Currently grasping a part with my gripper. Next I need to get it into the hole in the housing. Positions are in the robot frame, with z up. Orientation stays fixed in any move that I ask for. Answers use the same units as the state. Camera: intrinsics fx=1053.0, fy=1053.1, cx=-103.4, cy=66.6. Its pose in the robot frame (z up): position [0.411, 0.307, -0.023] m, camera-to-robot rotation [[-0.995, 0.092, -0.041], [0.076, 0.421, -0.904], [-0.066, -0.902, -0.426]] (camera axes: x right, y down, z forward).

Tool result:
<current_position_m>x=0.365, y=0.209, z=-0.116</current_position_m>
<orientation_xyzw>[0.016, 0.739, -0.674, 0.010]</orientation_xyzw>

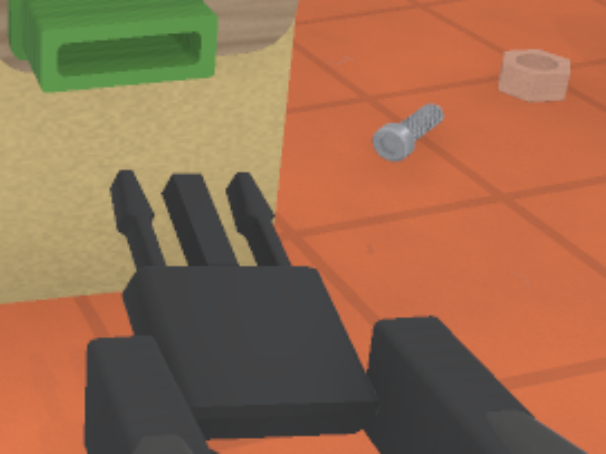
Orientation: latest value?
[0.016, 0.739, -0.674, 0.010]
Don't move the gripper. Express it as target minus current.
x=0.000, y=0.000, z=0.000
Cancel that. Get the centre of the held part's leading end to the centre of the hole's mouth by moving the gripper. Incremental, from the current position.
x=0.000, y=-0.029, z=0.007
